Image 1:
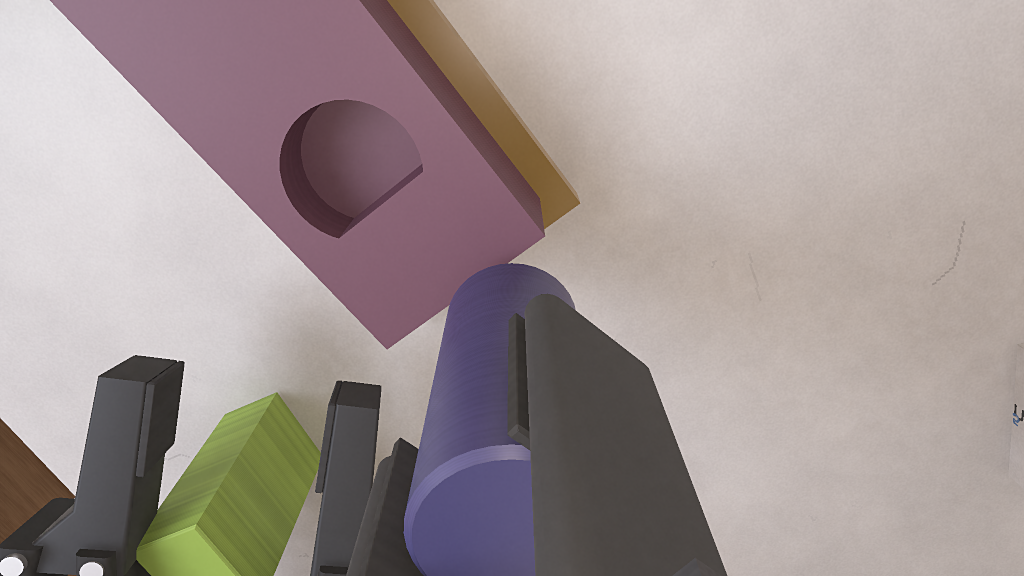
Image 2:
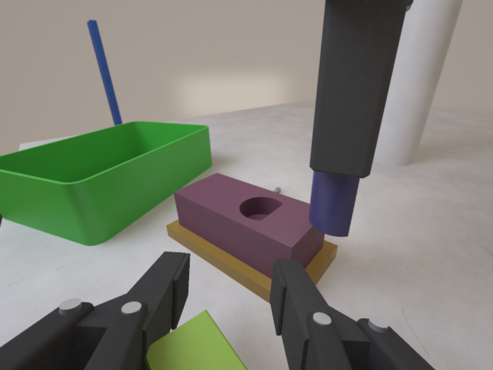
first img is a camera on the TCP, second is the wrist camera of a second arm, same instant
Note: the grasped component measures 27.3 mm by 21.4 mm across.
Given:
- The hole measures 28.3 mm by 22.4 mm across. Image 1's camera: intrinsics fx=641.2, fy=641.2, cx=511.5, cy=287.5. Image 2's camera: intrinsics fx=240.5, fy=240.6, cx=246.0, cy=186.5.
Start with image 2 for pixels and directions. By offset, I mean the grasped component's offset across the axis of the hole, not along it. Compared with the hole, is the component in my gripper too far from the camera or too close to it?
It's too close to the camera.
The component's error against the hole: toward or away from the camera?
Toward
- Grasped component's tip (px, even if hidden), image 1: [512, 321]
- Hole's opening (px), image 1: [351, 173]
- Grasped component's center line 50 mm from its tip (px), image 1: [512, 483]
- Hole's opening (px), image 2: [261, 207]
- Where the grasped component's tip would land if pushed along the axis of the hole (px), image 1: [512, 313]
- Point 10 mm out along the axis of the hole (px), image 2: [261, 193]
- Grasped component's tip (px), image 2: [334, 222]
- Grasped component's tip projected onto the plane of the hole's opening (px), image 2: [333, 228]
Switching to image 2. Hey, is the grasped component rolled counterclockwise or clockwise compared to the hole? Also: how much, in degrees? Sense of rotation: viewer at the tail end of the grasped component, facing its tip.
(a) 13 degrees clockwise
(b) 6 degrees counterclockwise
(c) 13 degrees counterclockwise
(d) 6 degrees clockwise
c
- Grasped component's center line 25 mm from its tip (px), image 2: [341, 179]
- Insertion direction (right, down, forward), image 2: [0.03, 0.89, 0.45]
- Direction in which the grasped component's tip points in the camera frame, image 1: [0.00, -0.40, 0.92]
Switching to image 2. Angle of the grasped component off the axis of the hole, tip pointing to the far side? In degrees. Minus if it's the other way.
0
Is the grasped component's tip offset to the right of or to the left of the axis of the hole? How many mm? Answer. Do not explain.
Right, 41.5 mm
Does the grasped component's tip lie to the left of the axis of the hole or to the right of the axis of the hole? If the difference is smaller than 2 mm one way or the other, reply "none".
Right
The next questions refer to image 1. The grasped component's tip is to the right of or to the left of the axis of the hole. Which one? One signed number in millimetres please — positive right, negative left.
39.8
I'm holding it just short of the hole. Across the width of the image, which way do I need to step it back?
To the left.
